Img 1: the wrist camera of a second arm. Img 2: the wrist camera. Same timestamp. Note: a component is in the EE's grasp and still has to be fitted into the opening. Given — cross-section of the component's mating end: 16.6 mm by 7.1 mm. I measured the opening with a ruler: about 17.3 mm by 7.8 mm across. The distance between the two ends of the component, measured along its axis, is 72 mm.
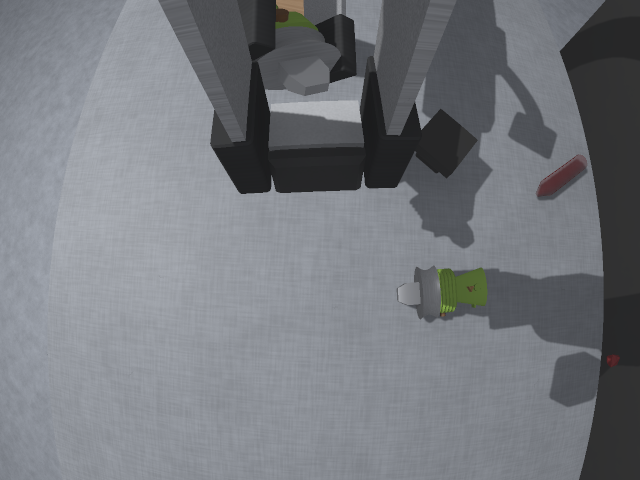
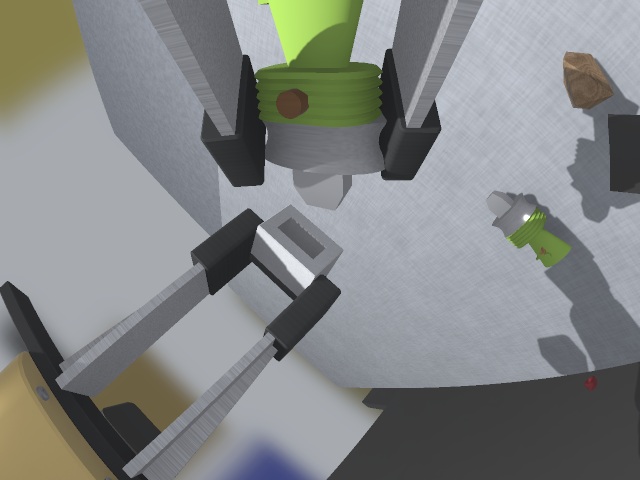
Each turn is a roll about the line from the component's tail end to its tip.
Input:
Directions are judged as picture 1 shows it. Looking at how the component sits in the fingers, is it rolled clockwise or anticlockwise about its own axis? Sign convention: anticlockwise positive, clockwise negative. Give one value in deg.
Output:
27
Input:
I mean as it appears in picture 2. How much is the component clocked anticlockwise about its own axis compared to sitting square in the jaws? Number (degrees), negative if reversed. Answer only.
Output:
-27
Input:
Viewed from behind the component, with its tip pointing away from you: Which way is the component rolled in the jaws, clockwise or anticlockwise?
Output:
Clockwise
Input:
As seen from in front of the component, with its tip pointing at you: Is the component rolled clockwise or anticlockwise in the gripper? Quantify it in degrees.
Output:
Anticlockwise, 27 deg
